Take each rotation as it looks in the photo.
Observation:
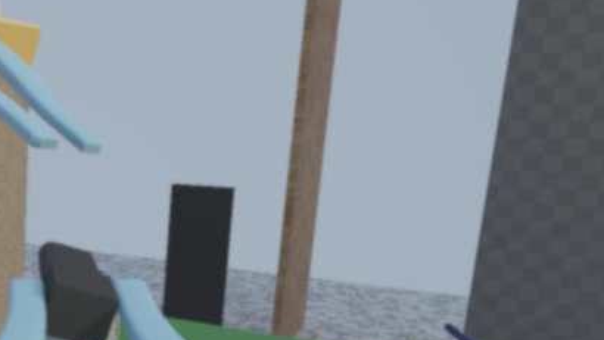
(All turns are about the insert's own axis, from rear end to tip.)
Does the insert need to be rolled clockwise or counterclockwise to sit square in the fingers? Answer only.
Counterclockwise

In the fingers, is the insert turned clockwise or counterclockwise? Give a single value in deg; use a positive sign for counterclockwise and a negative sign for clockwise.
-16

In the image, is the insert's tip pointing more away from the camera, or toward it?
Away
